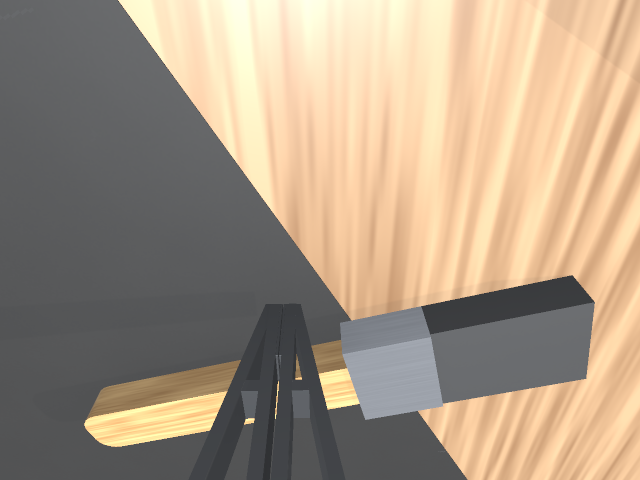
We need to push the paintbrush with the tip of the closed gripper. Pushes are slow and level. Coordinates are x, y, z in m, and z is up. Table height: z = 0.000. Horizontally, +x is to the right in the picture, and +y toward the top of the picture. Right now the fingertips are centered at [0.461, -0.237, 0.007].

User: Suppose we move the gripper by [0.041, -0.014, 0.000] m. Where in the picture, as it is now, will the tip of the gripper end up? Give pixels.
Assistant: [416, 348]

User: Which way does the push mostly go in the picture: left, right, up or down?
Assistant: right

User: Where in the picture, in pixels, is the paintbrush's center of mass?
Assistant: [350, 372]

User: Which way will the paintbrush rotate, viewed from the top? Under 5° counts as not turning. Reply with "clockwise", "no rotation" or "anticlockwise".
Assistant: clockwise

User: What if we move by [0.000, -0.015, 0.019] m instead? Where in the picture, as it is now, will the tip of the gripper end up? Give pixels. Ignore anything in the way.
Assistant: [280, 404]

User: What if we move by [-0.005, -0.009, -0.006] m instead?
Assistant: [269, 323]

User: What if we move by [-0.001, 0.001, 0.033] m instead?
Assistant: [272, 414]
